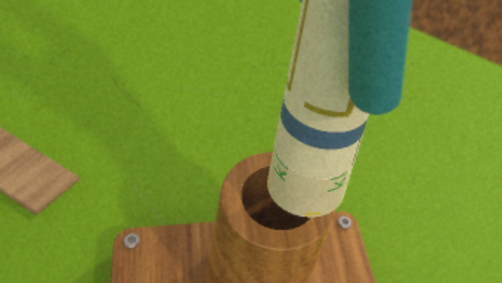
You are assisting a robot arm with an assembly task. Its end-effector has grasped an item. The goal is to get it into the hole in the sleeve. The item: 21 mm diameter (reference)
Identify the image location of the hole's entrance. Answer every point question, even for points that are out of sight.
(279, 196)

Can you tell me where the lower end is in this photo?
(306, 186)

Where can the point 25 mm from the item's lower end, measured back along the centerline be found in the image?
(323, 116)

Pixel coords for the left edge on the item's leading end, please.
(268, 176)

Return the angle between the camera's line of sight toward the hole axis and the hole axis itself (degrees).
37

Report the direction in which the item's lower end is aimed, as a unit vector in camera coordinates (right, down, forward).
[-0.21, 0.83, 0.52]

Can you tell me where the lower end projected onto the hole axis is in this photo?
(286, 173)

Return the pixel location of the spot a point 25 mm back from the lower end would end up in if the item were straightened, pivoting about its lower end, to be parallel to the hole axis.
(326, 122)

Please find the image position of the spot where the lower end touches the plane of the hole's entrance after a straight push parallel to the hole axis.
(298, 209)

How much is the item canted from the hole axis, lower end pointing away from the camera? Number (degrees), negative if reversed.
-4

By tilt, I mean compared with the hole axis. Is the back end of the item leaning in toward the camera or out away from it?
away

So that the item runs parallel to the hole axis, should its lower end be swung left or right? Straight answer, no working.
Left

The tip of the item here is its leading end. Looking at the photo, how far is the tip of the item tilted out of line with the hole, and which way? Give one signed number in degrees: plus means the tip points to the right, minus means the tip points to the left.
3°

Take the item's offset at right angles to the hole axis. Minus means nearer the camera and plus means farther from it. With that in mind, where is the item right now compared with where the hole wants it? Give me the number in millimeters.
-2.2 mm

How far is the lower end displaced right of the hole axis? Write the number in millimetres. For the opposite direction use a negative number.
+6.1
